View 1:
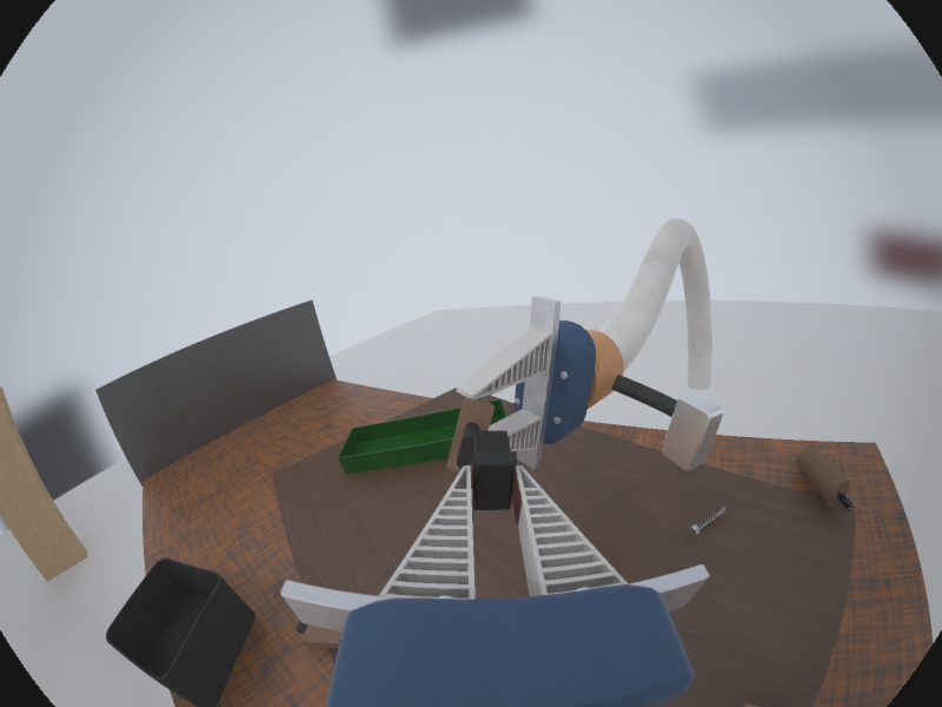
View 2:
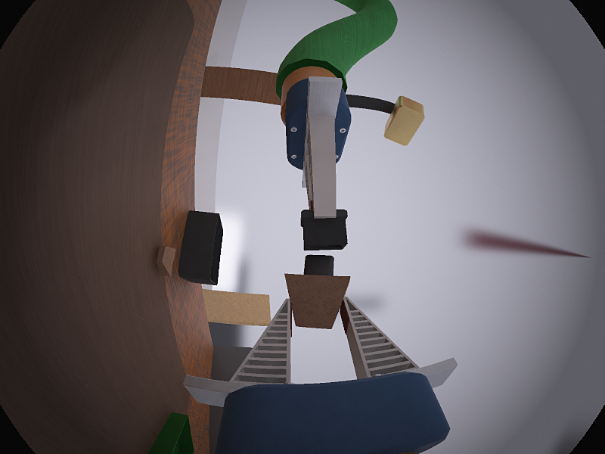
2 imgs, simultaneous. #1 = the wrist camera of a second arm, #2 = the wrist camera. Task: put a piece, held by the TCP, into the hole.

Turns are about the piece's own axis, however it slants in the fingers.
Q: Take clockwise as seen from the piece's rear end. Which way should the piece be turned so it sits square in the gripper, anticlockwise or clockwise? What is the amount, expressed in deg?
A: 11.3° clockwise
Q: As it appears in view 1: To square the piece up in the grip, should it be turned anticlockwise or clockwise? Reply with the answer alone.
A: anticlockwise
